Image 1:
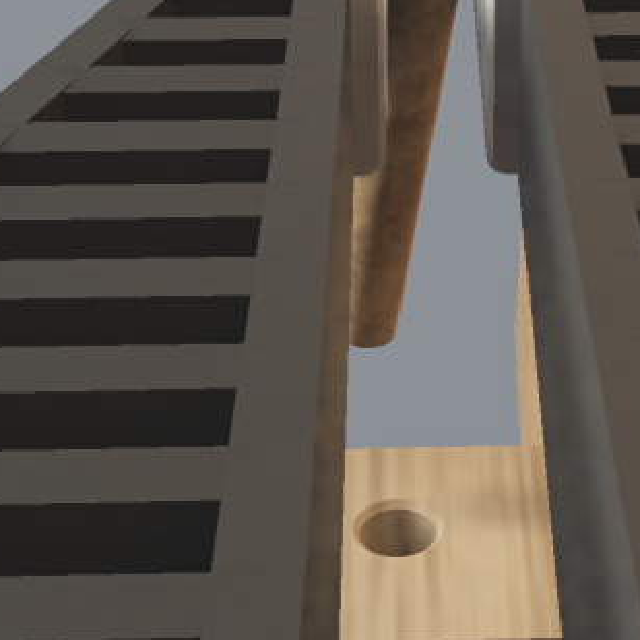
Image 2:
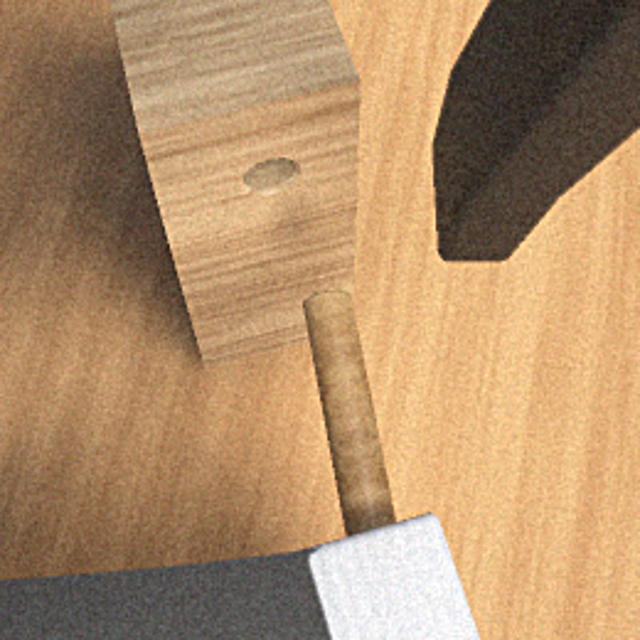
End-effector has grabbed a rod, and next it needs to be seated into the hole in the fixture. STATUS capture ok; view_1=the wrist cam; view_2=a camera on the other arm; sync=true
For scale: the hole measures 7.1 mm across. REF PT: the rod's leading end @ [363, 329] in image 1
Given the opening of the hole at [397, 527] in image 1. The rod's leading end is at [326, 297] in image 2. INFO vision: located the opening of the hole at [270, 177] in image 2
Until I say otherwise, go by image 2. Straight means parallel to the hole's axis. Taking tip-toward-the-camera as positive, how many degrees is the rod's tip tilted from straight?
8 degrees

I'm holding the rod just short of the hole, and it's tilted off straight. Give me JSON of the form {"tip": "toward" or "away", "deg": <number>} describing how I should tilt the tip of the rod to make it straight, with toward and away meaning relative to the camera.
{"tip": "away", "deg": 8}

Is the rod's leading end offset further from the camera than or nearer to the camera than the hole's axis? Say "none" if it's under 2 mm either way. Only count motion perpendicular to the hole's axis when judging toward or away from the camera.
nearer

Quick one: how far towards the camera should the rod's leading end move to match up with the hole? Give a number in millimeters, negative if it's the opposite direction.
-3

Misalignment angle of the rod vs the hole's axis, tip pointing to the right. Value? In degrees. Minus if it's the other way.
7

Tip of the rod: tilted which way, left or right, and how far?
7° to the right

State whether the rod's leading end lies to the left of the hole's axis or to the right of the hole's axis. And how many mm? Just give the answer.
2 mm right

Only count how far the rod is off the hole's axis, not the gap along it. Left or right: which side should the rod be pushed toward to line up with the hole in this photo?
left
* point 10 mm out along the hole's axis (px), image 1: [396, 437]
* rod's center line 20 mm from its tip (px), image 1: [396, 144]
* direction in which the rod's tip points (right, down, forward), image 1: [-0.17, 0.88, 0.45]
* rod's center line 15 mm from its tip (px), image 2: [349, 418]
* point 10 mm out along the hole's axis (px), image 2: [290, 240]
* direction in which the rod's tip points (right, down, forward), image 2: [-0.17, -0.90, 0.41]
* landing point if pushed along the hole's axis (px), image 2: [282, 162]
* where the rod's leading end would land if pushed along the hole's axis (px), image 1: [366, 516]
